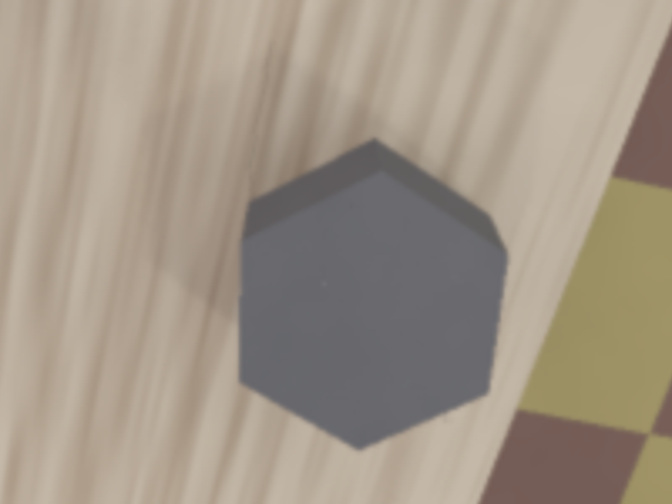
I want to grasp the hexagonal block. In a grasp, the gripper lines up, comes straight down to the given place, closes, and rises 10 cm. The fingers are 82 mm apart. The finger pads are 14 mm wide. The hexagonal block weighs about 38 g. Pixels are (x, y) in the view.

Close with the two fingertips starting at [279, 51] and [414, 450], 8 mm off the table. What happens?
It's held firmly, and lifts cleanly.
